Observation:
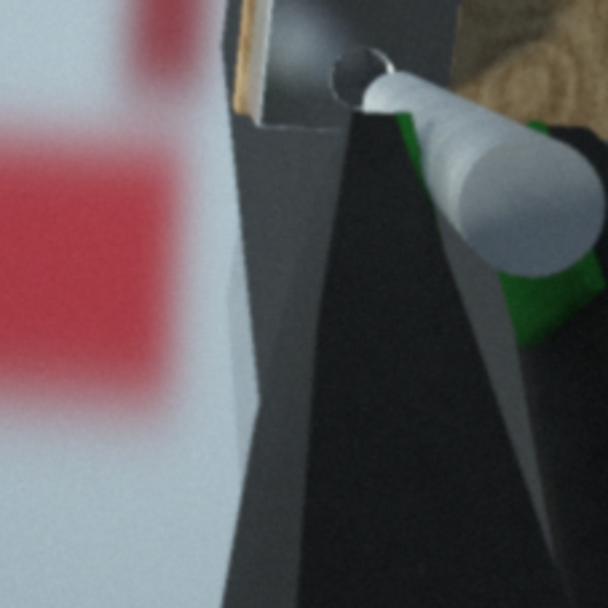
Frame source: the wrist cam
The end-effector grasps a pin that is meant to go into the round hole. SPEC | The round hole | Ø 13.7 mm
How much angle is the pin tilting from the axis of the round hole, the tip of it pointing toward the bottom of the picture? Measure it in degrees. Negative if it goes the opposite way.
5
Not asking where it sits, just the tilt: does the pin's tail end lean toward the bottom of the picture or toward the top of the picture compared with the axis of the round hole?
up
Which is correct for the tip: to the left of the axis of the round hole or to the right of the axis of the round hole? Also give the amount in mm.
1 mm left
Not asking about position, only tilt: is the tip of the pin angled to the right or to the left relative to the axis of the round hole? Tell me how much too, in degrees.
9 deg right
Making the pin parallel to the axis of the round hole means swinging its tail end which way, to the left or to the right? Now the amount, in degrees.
9 deg right
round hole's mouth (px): (361, 78)
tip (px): (397, 105)
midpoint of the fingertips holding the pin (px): (444, 152)
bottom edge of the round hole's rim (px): (360, 108)
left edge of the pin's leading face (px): (363, 105)
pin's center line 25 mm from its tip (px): (421, 123)
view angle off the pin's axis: 11 deg
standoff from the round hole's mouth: 30 mm
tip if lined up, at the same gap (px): (401, 105)
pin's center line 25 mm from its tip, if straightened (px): (444, 138)
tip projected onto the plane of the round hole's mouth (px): (358, 78)
